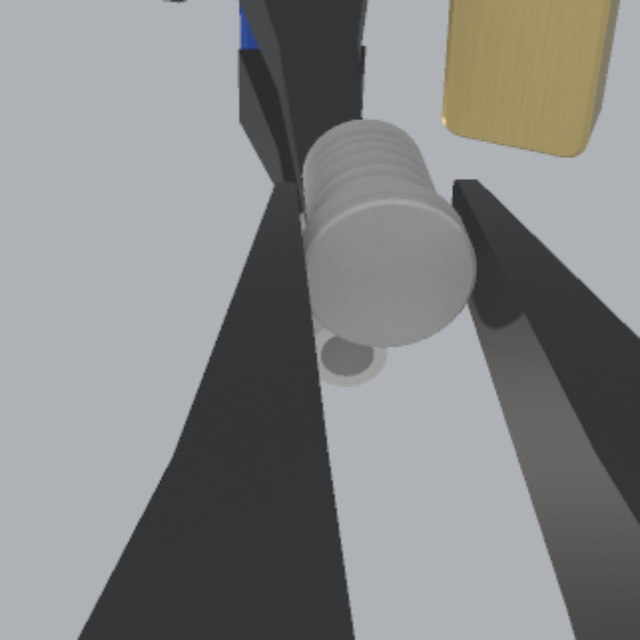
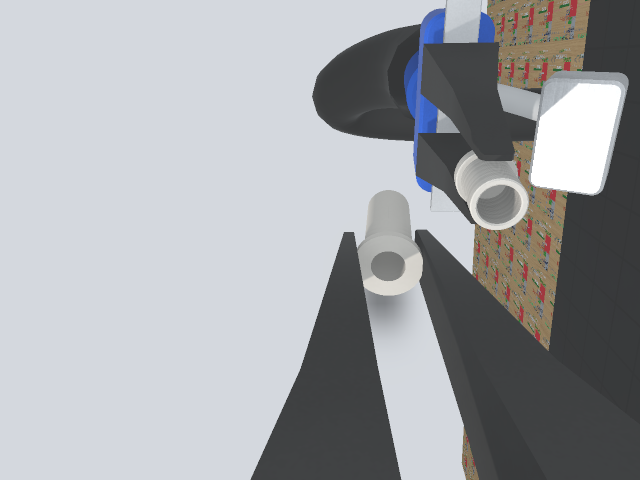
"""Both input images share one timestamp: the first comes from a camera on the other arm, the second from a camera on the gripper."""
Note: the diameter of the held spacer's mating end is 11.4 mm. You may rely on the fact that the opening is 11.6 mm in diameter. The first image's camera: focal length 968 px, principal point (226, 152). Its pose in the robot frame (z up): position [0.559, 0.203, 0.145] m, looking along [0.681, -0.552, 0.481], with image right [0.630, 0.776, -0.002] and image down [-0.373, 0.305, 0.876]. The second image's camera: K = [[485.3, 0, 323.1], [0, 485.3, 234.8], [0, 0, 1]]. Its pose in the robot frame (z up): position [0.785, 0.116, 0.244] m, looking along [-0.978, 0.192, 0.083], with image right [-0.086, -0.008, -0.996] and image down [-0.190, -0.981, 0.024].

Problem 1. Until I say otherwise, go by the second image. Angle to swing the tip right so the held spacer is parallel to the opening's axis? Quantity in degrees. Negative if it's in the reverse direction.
0
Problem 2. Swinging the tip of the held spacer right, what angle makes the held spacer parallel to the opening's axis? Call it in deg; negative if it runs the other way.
0
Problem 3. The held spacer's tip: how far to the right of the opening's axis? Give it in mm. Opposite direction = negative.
-29.0
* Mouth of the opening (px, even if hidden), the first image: (363, 173)
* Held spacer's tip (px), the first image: (347, 354)
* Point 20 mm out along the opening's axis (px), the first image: (347, 111)
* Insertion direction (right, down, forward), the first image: [-0.02, 0.43, -0.90]
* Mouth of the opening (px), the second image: (499, 205)
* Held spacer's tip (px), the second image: (388, 209)
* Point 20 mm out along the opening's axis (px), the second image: (516, 239)
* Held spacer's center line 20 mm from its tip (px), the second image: (388, 242)
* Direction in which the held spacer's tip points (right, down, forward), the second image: [0.12, -0.45, 0.88]
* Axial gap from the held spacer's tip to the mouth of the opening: 1.8 mm
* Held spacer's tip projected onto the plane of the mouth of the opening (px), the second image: (388, 206)
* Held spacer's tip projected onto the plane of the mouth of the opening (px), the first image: (348, 363)
